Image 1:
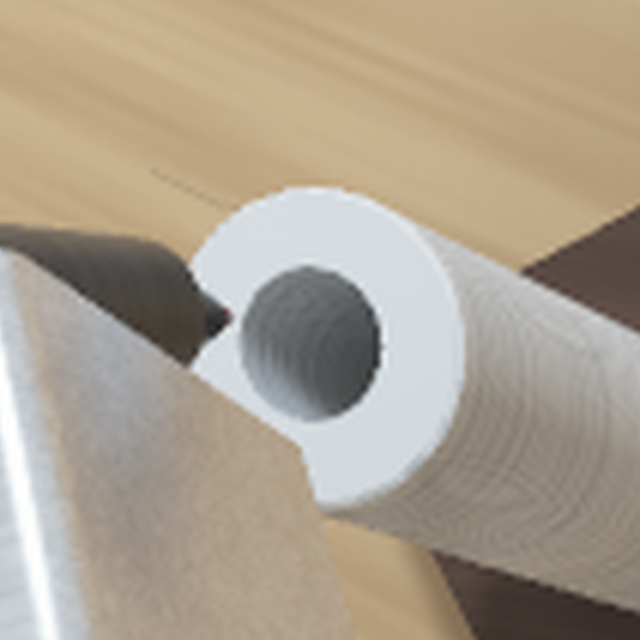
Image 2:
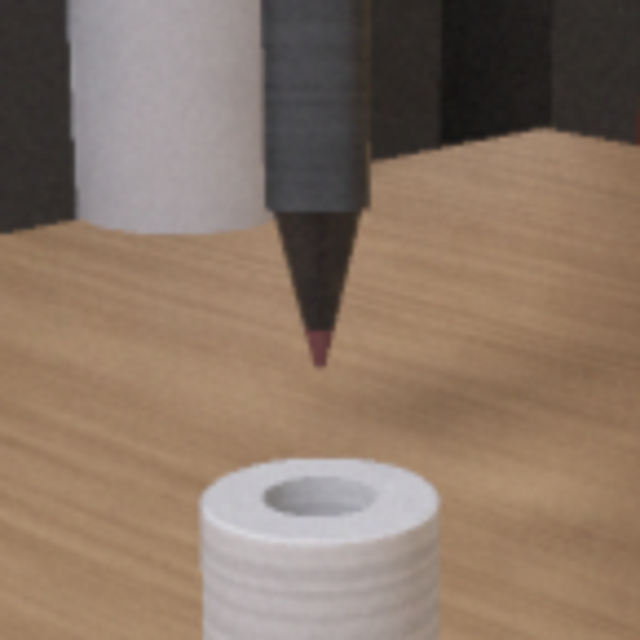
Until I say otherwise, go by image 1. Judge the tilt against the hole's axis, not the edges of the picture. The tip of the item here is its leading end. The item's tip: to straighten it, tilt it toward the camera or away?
Toward, by 6.9°.

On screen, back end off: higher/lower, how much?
Lower, 7.5°

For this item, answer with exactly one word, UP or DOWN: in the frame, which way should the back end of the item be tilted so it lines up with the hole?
UP

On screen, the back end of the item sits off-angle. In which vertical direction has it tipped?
Down
